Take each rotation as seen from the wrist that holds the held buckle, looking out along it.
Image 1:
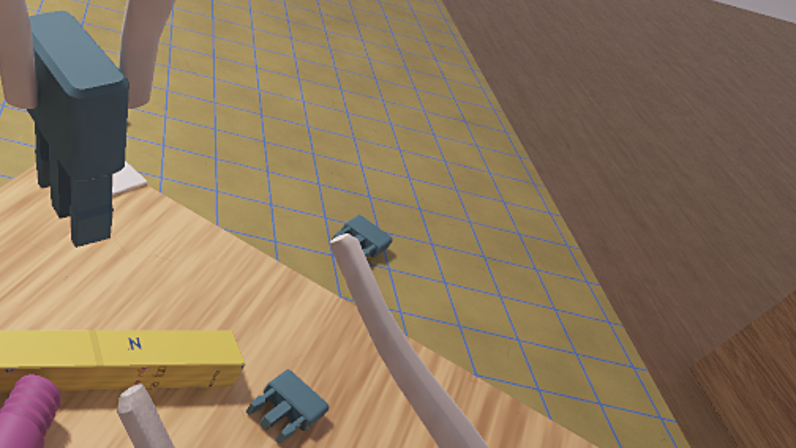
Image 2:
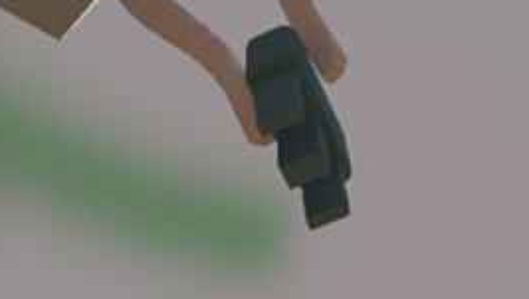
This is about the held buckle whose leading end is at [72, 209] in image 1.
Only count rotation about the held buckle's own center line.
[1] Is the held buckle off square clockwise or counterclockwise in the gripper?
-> counterclockwise
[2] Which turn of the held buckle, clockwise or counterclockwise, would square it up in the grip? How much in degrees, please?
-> 22° clockwise
